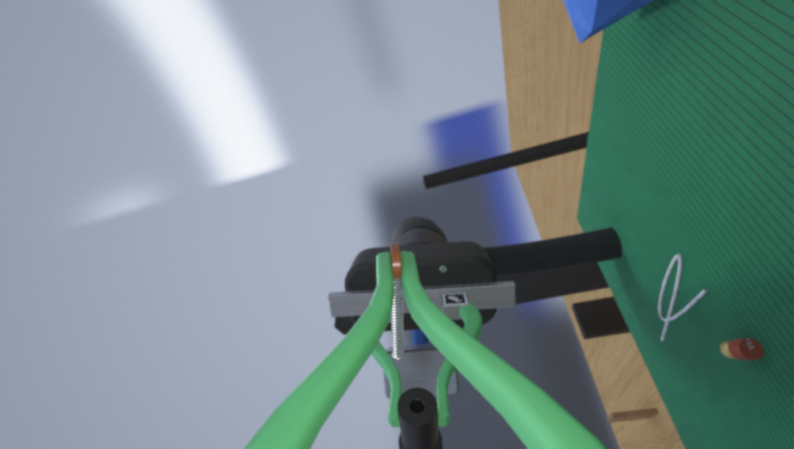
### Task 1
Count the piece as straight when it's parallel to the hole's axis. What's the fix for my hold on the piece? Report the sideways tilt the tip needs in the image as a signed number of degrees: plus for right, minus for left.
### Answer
4°

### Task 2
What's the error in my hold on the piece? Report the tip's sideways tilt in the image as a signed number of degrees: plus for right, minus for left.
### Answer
-4°

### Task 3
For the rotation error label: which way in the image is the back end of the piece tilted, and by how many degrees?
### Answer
Right, 4°

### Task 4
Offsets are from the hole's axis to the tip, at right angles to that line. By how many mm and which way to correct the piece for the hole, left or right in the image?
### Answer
5.0 mm right

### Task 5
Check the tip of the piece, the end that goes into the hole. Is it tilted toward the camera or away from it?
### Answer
Toward the camera
